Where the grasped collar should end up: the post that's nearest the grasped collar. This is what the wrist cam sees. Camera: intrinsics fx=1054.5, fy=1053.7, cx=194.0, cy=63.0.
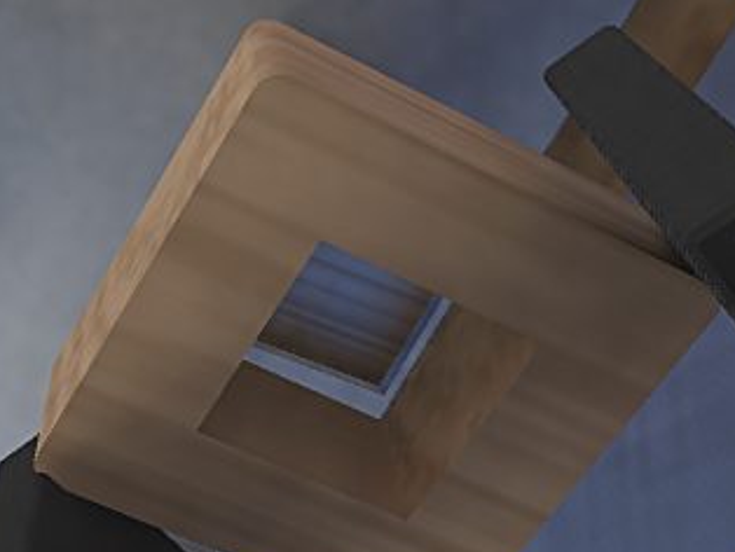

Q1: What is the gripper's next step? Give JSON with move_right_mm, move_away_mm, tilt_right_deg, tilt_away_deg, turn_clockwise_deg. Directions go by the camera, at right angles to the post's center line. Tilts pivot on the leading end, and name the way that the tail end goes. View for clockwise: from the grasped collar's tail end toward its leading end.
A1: {"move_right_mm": -0.1, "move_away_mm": 0.0, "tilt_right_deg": 0, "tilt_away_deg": 0, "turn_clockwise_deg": -4}
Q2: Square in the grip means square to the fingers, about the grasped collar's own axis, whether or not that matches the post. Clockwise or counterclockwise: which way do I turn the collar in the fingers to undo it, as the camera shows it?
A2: clockwise
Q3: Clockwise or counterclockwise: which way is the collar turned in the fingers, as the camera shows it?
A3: counterclockwise
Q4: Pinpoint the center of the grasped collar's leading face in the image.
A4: [345, 299]
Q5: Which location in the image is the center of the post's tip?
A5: [343, 297]
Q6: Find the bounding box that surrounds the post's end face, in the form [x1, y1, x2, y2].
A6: [234, 201, 454, 386]
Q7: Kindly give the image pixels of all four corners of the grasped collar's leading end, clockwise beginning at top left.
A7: [257, 9], [664, 215], [416, 534], [45, 377]
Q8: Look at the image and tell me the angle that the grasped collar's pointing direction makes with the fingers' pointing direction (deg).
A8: 0 deg
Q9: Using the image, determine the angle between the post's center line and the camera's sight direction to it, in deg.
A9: 34 deg
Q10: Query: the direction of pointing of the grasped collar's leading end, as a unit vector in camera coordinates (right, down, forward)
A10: [0.00, -0.36, 0.93]
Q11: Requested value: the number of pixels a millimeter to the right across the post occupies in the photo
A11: 10.8
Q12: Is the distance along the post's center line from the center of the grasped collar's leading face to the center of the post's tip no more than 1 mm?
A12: yes
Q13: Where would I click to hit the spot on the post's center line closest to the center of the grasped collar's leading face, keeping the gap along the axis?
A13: [343, 299]
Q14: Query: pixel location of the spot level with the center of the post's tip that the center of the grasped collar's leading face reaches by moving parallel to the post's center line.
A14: [344, 296]
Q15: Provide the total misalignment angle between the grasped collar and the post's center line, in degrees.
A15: 0 deg
